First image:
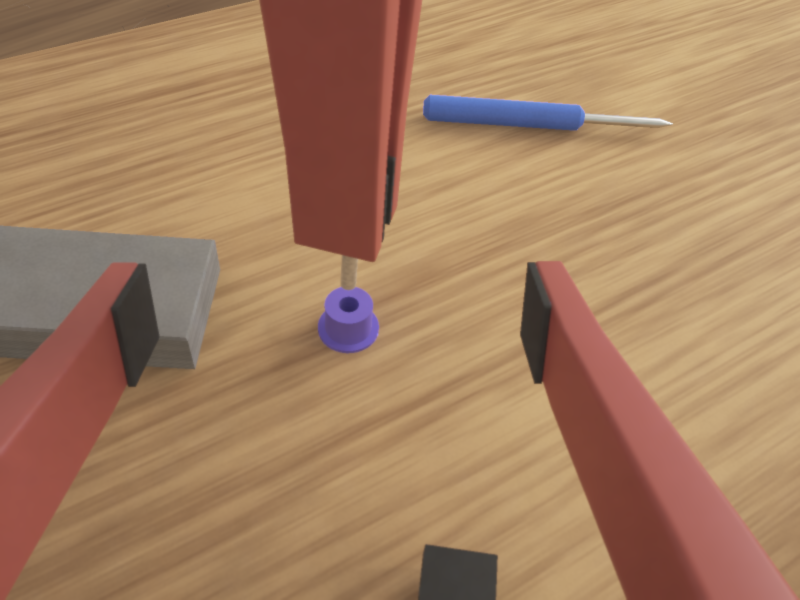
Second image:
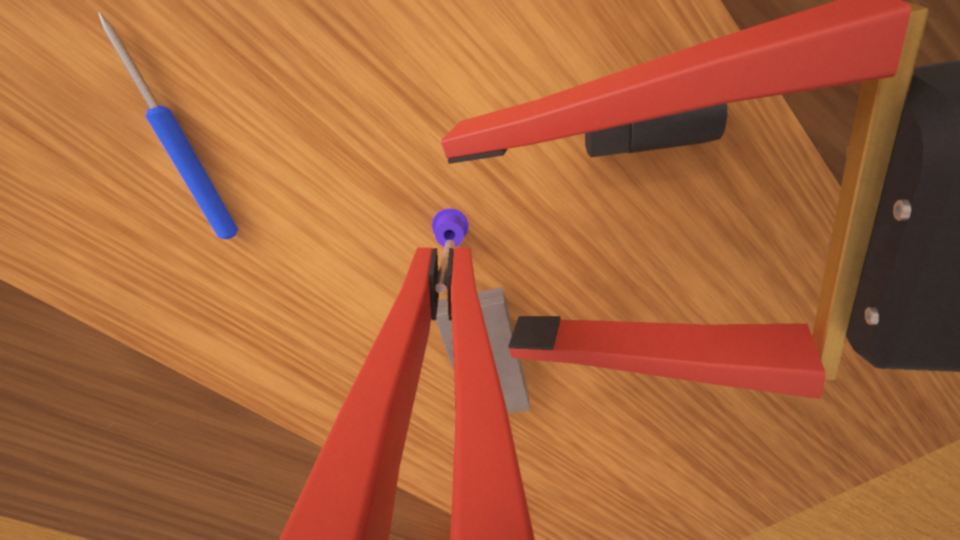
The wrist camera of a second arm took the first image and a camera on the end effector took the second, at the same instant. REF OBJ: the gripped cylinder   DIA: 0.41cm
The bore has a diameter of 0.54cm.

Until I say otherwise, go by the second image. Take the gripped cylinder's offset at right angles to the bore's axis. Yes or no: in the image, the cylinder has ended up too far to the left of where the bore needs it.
No
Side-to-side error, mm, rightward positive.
1 mm
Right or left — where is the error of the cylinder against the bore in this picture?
Right
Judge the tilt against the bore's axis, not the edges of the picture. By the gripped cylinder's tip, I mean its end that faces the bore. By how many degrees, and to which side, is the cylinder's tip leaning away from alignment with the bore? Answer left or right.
3 degrees, right
